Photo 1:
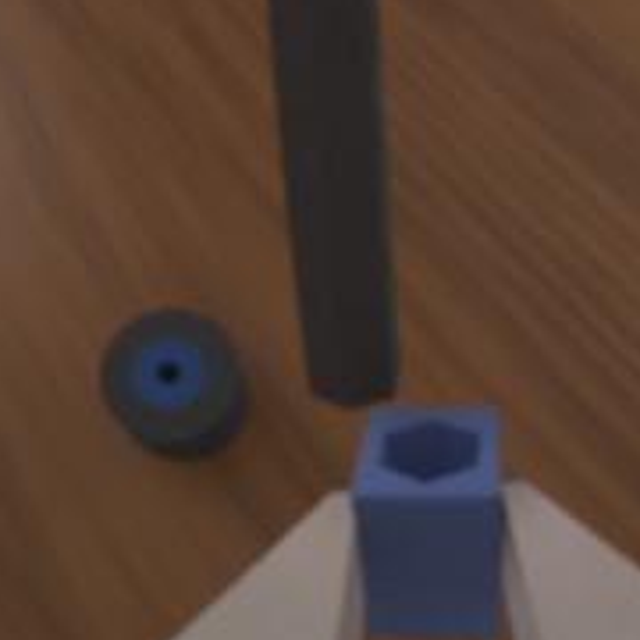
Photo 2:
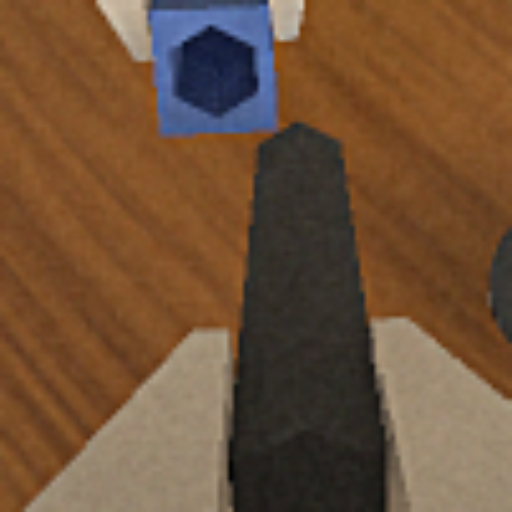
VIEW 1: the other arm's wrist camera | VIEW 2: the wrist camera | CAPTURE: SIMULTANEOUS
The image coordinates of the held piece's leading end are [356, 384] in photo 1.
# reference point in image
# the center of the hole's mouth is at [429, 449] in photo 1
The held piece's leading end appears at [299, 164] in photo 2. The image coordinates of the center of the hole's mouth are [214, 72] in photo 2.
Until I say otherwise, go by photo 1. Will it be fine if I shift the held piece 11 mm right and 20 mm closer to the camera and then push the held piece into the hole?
No. Tilt the held piece's rear end 4.9° farther from the camera, pivoting on its tip. Then make that move, and guide it straight in.
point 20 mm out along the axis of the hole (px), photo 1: [421, 335]
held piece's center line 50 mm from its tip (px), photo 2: [303, 279]
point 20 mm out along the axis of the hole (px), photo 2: [209, 112]
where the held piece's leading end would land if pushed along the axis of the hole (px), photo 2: [299, 163]
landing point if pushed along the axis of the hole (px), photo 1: [356, 388]

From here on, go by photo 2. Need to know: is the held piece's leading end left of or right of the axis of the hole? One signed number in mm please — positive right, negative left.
15

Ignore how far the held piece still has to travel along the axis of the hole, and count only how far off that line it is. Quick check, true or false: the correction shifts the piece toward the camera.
True

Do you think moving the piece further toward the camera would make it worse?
No
